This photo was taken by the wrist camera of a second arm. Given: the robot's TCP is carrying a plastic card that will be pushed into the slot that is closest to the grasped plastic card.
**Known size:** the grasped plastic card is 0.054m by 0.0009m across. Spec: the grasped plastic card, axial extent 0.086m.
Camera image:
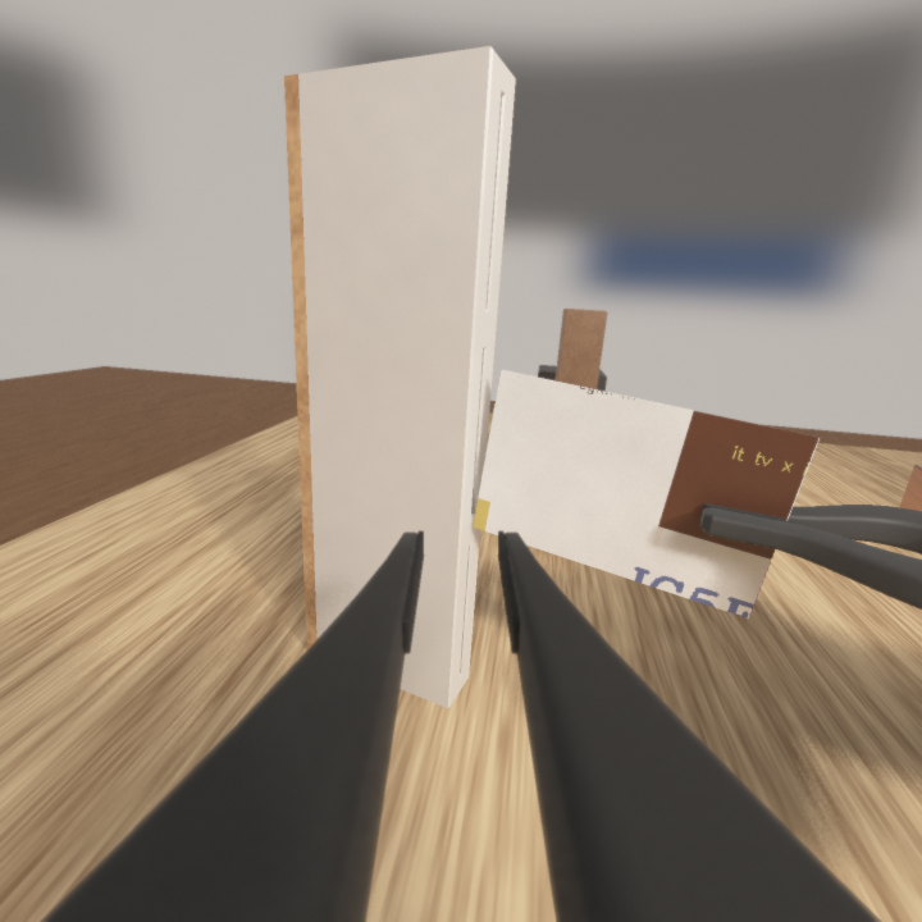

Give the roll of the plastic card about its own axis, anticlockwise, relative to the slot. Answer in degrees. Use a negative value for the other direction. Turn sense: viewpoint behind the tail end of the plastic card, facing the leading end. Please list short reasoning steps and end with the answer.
Across its leading end, its midline runs from (473, 523) to (500, 374)
Matched to the slot, that would run from (474, 522) to (499, 374)
So it's rolled about 2° clockwise
Final answer: -2
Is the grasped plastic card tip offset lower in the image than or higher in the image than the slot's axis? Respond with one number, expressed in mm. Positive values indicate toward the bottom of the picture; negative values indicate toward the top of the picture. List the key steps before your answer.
Leading end at (486, 452), slot at (478, 436)
Gap along the axis ≈ 3.2 mm
Pushed straight in, it lands at (477, 450)
Its miss has a component of 14.5 px toward the bottom of the picture
Scale that way ≈ 3.06 px/mm
Offset = 14.5 / 3.06 = 4.7 mm
Final answer: +4.7
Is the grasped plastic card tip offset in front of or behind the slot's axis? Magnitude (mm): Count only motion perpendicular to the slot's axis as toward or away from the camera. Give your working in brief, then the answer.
Leading end at (486, 452), slot at (478, 436)
Gap along the axis ≈ 3.2 mm
Pushed straight in, it lands at (477, 450)
Its miss has a component of 1.4 px away from the viewer
Scale that way ≈ 1.08 px/mm
Offset = 1.4 / 1.08 = 1.3 mm
Final answer: behind, 1.3 mm
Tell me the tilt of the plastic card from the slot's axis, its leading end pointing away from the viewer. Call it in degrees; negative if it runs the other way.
-2
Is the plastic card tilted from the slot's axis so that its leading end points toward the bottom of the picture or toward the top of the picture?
up
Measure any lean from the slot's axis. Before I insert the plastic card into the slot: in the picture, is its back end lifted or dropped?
Dropped
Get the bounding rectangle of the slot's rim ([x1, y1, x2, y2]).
[471, 350, 486, 514]
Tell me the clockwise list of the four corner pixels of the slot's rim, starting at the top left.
(483, 350), (486, 350), (474, 512), (471, 514)
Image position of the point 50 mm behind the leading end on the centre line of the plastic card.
(644, 495)
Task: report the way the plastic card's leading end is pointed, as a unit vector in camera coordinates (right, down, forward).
[-0.91, -0.26, 0.33]
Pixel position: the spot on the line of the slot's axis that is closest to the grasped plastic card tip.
(487, 437)
